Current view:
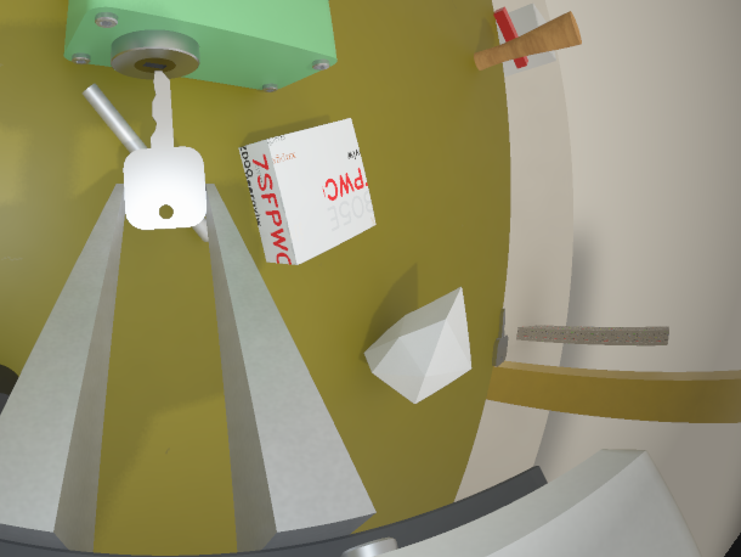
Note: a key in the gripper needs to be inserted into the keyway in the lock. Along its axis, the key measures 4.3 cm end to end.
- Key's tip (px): [158, 72]
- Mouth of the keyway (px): [155, 65]
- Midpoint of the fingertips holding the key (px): [165, 192]
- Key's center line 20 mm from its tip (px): [162, 142]
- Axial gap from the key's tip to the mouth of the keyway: 3.1 mm
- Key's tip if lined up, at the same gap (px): [154, 75]
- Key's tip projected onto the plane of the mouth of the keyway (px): [158, 62]

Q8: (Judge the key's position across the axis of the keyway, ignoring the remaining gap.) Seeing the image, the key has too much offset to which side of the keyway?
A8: The right

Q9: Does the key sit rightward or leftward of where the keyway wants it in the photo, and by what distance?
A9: Rightward, 0.9 mm

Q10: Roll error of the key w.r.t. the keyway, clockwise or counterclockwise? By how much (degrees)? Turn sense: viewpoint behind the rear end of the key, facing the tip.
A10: 23° counterclockwise

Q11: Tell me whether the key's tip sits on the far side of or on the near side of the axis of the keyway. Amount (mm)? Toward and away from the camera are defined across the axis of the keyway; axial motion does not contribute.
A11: 2.3 mm to the near side

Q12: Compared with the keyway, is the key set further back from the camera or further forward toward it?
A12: Further forward
